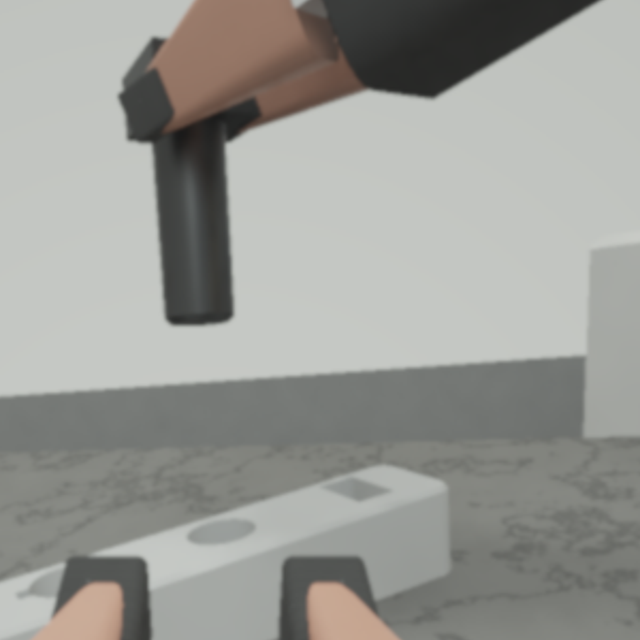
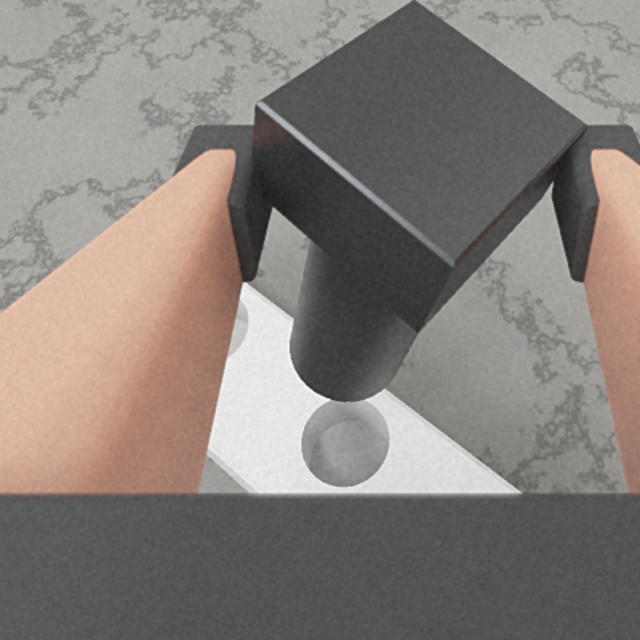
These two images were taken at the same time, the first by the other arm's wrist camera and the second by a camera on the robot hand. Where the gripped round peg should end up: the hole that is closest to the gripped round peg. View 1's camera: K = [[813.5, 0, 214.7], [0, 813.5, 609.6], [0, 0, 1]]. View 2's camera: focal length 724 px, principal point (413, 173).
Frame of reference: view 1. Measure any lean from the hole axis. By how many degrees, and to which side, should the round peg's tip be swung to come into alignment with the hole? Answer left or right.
6 degrees, right
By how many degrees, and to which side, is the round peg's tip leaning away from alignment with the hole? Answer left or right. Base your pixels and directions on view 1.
6 degrees, left
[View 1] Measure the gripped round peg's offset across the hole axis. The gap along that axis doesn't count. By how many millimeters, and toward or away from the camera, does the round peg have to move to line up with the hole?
4 mm toward the camera.
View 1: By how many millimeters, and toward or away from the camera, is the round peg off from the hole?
4 mm away from the camera.
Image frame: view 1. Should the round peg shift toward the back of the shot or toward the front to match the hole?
Toward the front
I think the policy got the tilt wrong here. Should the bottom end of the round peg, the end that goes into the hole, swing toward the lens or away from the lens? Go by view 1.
away
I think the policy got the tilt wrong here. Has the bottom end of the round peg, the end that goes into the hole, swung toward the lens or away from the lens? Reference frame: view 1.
toward
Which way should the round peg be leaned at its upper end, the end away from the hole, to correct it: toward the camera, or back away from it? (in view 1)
Toward the camera
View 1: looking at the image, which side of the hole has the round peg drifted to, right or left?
right
